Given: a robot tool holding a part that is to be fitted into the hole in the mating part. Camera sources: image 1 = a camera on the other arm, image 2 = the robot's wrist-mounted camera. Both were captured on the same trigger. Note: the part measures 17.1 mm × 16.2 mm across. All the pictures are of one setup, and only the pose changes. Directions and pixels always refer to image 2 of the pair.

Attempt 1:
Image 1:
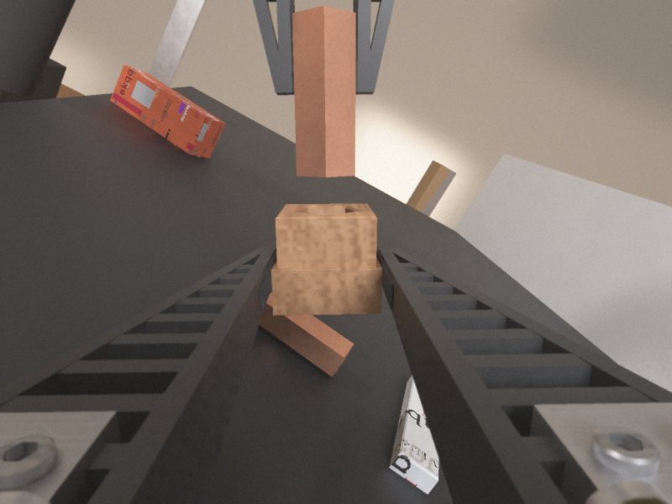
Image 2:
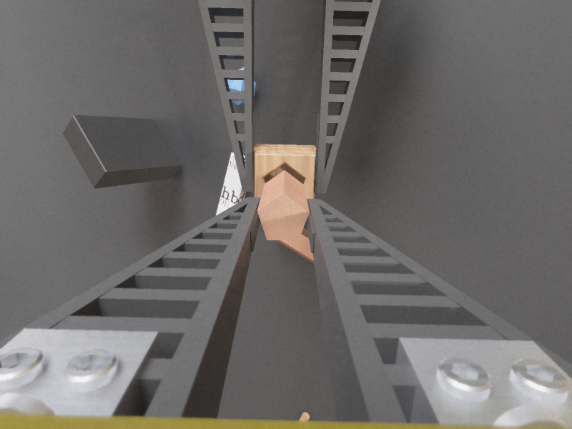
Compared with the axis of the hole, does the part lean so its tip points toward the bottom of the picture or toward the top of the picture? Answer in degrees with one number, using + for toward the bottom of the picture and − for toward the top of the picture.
0
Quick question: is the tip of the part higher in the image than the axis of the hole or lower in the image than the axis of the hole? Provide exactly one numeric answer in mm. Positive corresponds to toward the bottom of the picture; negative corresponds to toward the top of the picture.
0
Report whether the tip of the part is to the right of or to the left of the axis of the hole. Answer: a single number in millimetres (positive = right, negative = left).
0
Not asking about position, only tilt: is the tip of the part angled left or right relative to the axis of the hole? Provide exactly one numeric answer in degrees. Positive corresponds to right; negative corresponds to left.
0
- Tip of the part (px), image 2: (284, 190)
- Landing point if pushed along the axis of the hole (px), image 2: (284, 185)

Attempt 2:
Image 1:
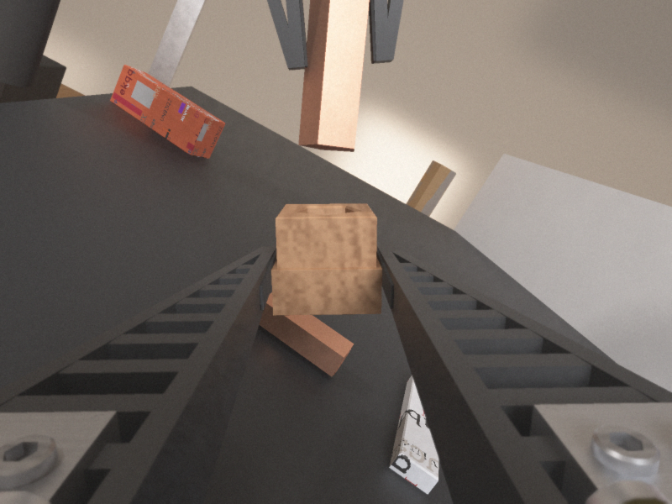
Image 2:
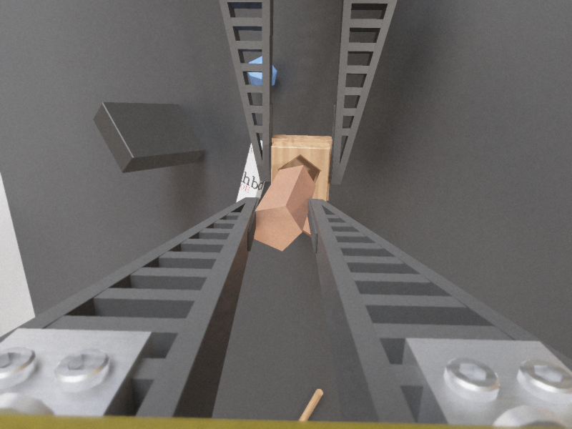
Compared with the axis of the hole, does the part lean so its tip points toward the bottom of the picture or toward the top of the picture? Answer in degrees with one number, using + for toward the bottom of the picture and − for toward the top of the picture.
-5
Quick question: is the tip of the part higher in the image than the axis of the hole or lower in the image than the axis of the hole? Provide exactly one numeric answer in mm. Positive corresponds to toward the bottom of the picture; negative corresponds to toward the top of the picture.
-2
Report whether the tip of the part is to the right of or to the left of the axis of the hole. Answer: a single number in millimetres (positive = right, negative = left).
-1
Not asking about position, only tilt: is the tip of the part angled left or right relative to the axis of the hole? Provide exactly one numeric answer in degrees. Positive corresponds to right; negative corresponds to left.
6
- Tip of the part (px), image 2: (295, 183)
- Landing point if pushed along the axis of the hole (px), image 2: (297, 173)

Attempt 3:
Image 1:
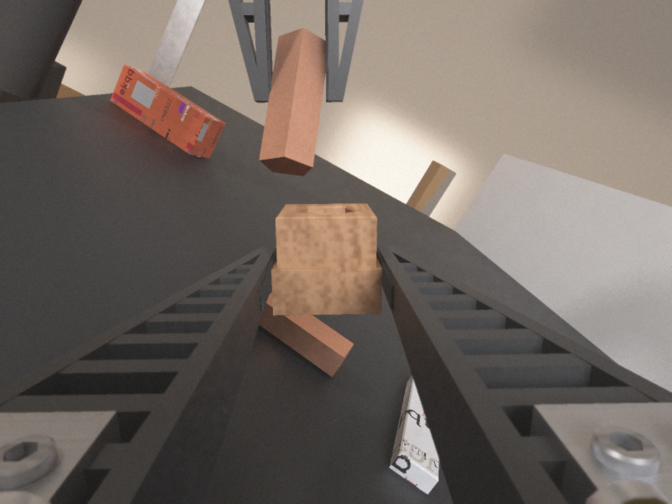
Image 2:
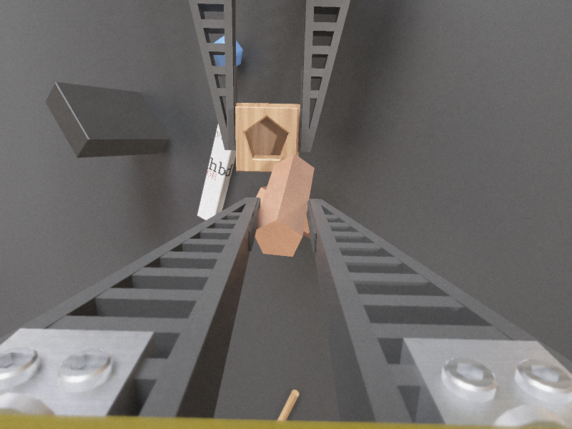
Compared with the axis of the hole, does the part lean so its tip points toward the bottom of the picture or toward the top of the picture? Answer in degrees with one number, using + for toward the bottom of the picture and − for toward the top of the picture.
-22
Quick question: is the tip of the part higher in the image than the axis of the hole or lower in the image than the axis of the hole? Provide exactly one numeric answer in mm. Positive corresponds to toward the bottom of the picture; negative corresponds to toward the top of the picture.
12
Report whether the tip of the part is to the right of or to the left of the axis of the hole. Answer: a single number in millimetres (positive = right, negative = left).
12
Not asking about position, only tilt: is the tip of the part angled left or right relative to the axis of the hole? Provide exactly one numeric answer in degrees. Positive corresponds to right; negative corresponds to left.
8
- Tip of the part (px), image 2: (294, 172)
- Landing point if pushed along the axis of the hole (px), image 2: (293, 167)

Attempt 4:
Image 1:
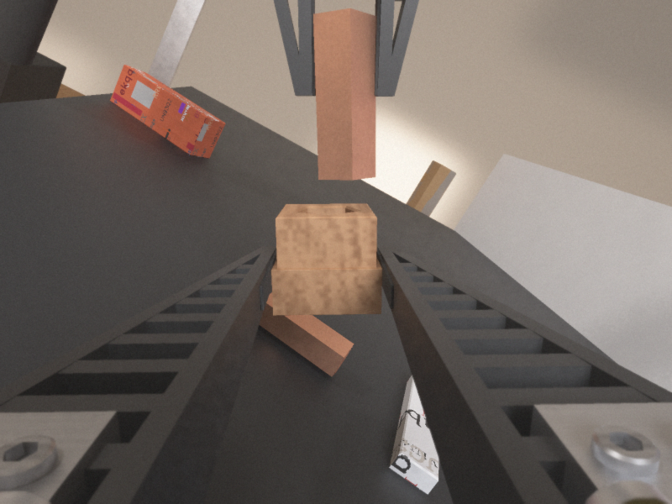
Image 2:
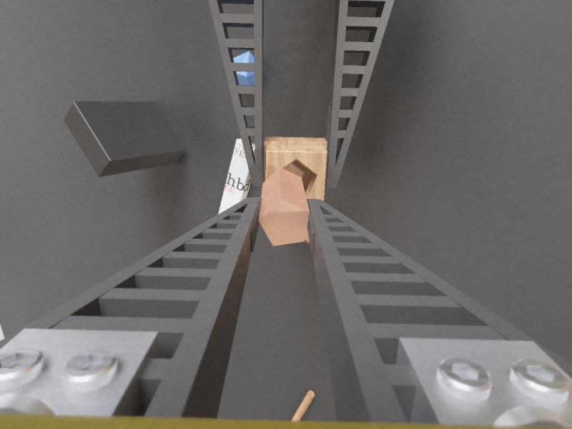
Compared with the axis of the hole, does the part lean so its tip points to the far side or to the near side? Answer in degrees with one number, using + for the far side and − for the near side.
0
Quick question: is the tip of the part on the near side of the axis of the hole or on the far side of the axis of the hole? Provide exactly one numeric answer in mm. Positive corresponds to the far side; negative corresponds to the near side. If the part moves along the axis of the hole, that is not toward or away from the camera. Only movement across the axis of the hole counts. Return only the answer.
-1
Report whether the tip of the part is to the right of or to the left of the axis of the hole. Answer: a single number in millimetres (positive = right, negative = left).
-6
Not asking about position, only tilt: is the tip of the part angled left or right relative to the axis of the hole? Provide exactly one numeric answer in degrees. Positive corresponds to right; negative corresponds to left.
-1
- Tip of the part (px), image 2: (283, 186)
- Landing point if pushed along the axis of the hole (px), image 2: (283, 180)

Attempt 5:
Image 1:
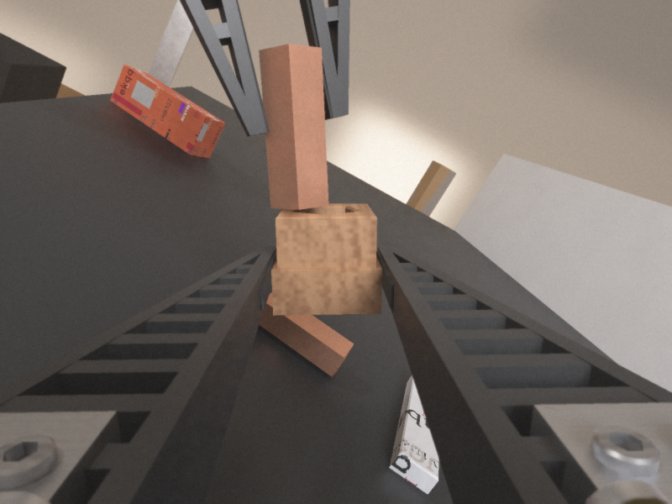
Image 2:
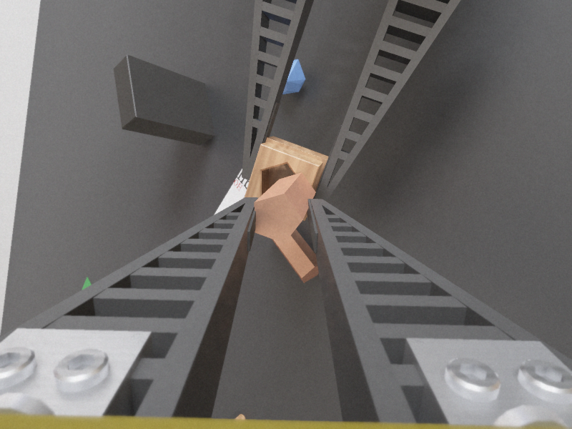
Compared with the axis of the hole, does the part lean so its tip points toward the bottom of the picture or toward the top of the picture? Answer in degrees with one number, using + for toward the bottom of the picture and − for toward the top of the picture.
-1
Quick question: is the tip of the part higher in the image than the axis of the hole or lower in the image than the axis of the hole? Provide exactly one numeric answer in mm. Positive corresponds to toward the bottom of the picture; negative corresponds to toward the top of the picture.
2
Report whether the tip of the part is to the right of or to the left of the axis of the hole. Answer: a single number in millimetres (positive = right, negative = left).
8
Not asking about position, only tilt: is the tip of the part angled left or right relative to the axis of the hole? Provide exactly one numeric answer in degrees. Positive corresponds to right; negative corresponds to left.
-2
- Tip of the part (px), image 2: (295, 191)
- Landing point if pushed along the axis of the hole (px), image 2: (296, 191)
